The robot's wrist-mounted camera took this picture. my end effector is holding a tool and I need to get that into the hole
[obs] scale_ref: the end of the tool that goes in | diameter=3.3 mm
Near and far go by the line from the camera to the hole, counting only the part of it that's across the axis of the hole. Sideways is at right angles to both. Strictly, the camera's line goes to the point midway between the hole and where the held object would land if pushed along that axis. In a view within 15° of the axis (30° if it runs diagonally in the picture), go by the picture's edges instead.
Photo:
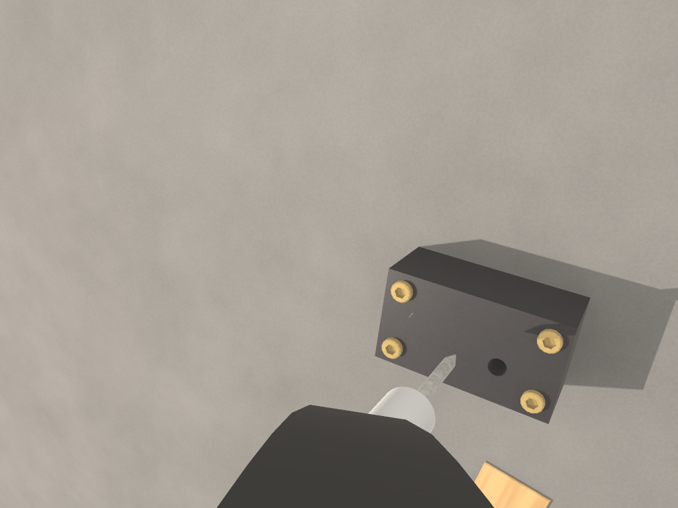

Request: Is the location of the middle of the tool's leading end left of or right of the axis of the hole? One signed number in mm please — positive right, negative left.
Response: -10.8
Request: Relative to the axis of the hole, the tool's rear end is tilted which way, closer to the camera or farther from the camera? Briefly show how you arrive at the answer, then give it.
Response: Tip at x=455, y=355
30 mm back along its center line: x=412, y=408
If it were straight, that would be at x=410, y=412
The difference has a component of 4.9 px closer to the camera
At about 3.59 px/mm, that's 4.9 / 3.59 = 1.4 mm
Its rear end leans asin(1.4 / 30) = 3° that way, so its tip points farther from the camera
Answer: closer
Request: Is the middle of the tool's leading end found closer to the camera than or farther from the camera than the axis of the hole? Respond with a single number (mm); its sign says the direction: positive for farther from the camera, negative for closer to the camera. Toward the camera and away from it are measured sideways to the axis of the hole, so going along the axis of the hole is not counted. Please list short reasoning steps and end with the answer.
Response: Tip at x=455, y=355, hole at x=497, y=367
Gap along the axis ≈ 15.7 mm
Pushed straight in, it lands at x=473, y=331
Its miss has a component of 15.6 px closer to the camera
Scale that way ≈ 3.05 px/mm
Offset = 15.6 / 3.05 = 5.1 mm
Answer: -5.1
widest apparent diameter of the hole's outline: 20 px
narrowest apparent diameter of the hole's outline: 16 px
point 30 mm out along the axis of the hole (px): x=463, y=421
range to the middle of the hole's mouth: 17.9 cm
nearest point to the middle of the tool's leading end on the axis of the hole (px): x=480, y=393
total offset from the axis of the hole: 11.9 mm
